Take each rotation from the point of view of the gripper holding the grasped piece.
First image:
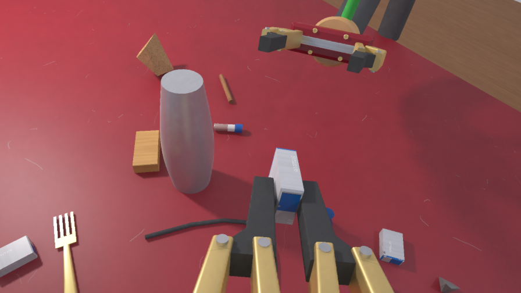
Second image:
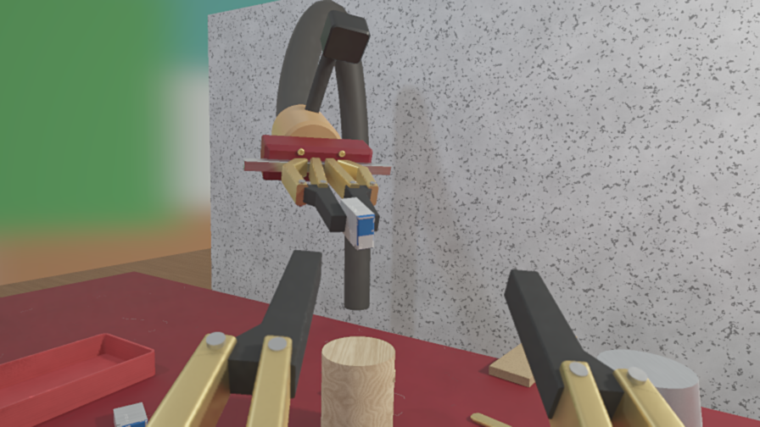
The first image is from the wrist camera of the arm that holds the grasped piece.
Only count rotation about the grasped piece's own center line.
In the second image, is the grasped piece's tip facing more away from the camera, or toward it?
Toward
